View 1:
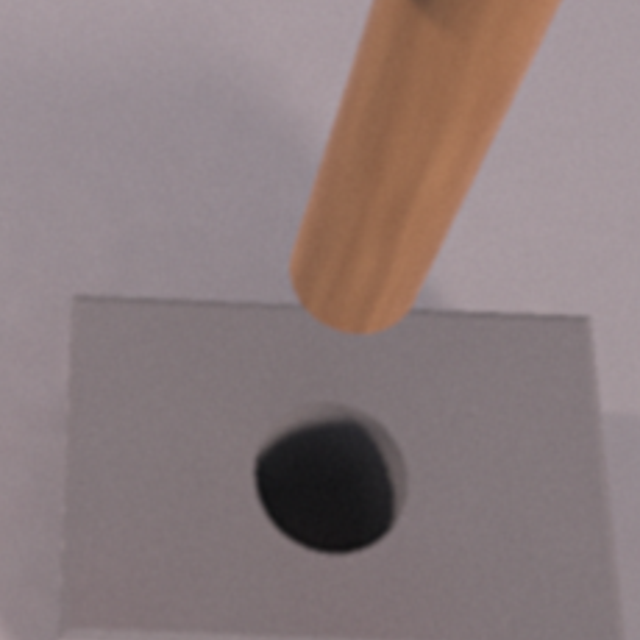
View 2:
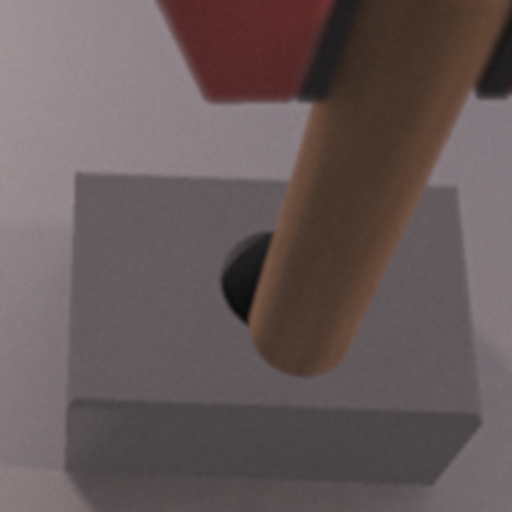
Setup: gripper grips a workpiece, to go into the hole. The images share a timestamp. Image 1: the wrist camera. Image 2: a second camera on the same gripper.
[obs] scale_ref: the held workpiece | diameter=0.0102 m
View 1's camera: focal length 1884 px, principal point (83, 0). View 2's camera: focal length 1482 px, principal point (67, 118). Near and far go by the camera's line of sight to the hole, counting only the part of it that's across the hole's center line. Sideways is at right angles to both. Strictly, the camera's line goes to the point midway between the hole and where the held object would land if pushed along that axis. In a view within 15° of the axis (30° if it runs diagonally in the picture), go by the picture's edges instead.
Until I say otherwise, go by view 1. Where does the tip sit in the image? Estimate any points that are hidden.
(351, 278)

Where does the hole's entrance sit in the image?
(330, 476)

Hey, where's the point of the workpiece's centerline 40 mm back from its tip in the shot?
(455, 21)

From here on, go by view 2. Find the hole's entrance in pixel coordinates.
(276, 282)

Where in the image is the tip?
(298, 332)

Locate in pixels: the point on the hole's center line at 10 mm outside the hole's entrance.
(289, 244)

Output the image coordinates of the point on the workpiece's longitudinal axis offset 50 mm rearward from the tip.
(395, 78)

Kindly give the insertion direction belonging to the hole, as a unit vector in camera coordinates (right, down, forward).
[-0.01, 0.50, 0.87]

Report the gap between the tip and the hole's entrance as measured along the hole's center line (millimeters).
14.2 mm

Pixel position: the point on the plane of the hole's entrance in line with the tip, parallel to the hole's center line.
(279, 381)

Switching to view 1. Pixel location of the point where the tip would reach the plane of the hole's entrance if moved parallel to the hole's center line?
(327, 341)

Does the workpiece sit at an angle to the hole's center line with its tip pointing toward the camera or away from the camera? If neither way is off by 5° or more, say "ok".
ok

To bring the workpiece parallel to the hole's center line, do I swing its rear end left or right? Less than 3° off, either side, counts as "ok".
ok

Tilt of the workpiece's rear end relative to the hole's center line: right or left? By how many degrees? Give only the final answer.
0°

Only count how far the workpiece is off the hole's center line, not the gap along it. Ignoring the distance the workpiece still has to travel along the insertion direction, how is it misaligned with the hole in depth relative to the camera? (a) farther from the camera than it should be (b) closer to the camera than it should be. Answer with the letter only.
a

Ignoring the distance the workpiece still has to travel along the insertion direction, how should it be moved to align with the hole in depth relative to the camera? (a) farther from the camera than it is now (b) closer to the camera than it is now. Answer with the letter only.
b

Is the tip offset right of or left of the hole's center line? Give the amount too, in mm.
Left, 4.6 mm

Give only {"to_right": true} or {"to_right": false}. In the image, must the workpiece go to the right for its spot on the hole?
{"to_right": true}

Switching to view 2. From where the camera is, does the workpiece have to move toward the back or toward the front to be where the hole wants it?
back
